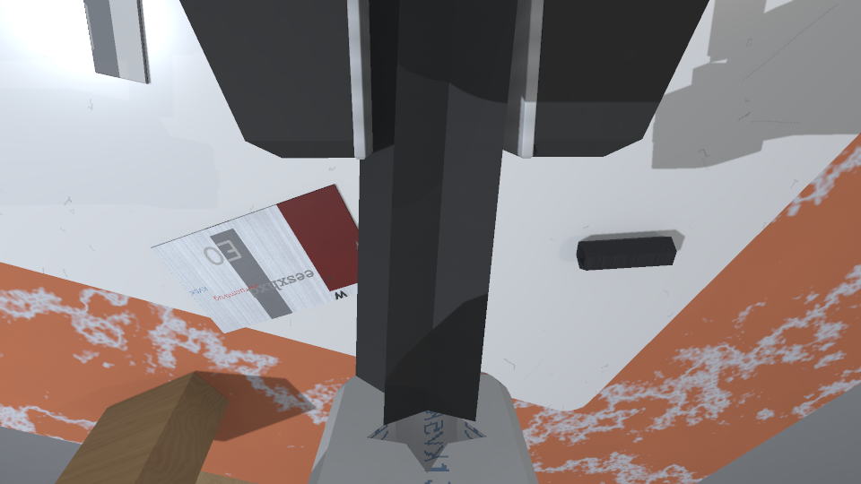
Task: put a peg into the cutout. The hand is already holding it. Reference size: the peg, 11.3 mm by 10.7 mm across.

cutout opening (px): [426, 423]
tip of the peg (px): [421, 385]
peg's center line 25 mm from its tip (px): [441, 76]
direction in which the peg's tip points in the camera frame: [-0.06, 0.97, 0.24]
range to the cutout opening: 4.7 cm
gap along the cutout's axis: 8.2 mm
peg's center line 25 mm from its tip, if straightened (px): [419, 73]
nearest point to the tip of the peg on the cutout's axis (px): [426, 353]
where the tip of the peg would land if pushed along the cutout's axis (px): [422, 462]
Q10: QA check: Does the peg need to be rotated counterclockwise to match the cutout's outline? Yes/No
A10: Yes
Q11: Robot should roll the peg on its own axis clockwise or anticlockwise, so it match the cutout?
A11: anticlockwise
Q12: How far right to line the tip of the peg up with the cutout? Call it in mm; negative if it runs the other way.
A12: 0.4
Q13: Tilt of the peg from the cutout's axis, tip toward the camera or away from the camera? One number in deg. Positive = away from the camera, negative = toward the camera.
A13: -2.7
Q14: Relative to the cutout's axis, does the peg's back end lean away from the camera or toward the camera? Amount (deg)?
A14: away, 2.7 deg
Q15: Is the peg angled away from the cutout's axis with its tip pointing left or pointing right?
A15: left
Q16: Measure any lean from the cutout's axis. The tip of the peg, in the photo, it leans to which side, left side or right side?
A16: left
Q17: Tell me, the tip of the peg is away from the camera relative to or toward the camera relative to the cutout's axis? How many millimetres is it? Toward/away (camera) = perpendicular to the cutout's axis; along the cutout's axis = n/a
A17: toward, 5.1 mm
